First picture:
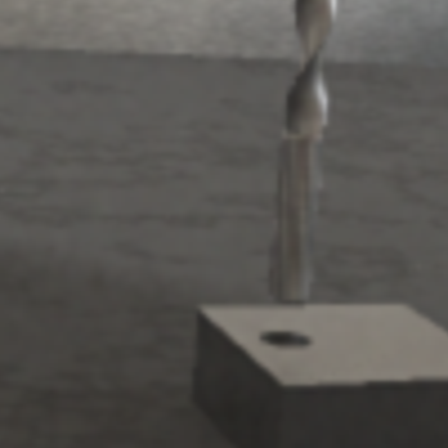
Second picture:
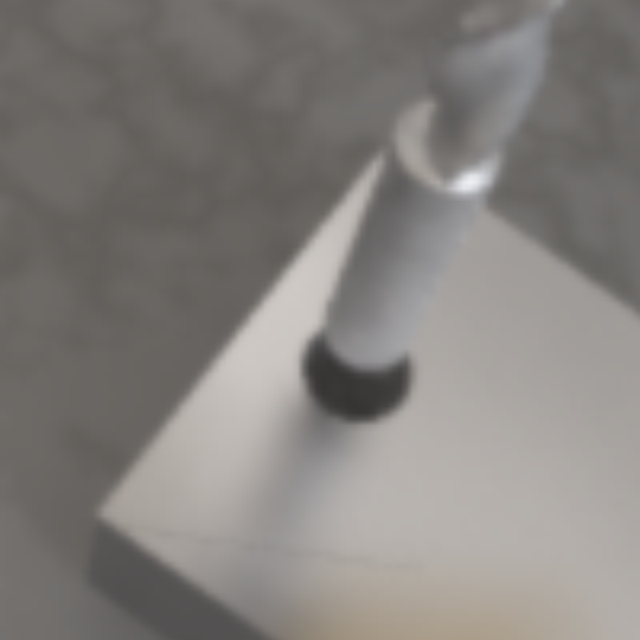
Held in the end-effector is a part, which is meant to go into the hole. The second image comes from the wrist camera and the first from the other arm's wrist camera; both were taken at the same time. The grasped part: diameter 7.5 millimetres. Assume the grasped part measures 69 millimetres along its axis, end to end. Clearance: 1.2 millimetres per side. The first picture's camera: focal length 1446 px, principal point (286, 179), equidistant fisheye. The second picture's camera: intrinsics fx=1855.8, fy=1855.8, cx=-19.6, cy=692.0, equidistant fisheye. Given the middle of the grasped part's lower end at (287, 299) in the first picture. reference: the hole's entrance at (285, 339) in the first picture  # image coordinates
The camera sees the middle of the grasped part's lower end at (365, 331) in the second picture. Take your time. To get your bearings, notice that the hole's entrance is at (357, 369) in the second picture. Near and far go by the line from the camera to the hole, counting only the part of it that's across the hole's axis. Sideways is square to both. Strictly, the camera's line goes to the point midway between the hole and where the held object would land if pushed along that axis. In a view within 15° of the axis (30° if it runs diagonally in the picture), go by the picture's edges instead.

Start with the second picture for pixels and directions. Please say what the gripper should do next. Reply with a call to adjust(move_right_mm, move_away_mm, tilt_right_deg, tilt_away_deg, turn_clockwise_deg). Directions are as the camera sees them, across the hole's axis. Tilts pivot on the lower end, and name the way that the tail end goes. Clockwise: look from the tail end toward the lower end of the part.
adjust(0.7, 0.4, 0, 0, 0)

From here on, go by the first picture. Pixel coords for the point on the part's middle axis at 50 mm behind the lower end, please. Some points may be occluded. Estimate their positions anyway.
(313, 27)

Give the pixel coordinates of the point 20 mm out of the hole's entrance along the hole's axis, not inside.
(296, 234)

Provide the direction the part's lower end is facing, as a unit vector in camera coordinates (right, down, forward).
[-0.09, 0.98, 0.18]

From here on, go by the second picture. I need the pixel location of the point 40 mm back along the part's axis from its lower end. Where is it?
(482, 66)

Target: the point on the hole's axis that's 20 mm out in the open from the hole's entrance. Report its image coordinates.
(405, 265)

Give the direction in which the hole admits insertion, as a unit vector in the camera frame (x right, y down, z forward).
[0.00, 0.24, 0.97]

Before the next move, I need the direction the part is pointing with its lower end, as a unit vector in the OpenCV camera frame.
[0.00, 0.24, 0.97]

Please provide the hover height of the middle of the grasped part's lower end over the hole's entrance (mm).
7.9 mm

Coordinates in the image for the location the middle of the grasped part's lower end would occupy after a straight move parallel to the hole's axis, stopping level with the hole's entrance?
(348, 369)

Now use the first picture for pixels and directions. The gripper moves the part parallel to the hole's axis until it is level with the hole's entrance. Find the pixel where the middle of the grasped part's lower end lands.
(283, 340)
